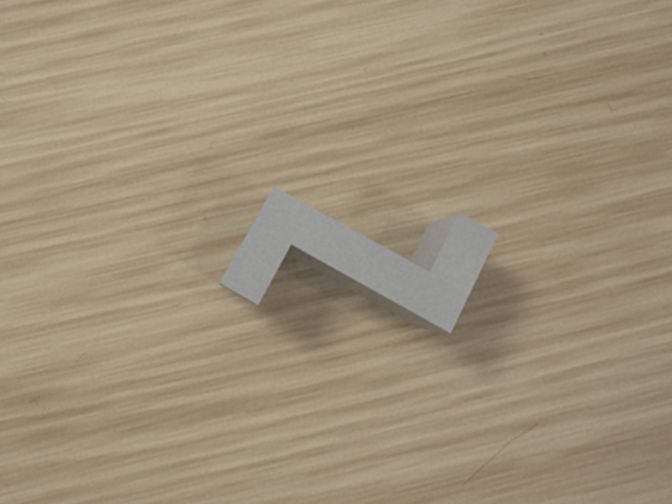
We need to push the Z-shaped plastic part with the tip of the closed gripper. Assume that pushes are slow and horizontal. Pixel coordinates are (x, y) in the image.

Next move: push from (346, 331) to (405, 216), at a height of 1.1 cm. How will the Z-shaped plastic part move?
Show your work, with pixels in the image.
In the image, it goes mostly up.
The center of mass is at (350, 260).
The push's line passes right of the center of mass.
Pushing up, right of the center of mass, turns it counterclockwise.
Answer: It slides, and turns counterclockwise by about 40° (seen from above).
